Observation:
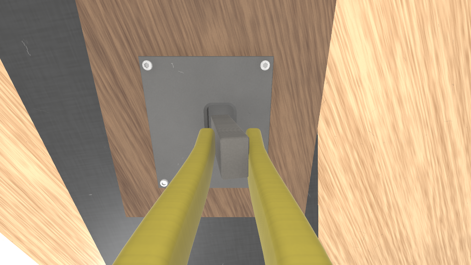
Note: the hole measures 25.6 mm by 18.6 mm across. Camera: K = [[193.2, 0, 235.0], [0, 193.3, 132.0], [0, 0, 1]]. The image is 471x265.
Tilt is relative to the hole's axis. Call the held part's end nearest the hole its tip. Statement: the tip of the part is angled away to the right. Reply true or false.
false
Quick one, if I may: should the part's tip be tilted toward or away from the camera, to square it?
Toward
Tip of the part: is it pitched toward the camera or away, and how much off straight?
Away, 6°
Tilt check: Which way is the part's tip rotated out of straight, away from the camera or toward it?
The tip is rotated 6° away from the camera.
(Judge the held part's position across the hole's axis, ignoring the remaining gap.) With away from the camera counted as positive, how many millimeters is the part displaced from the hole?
3 mm
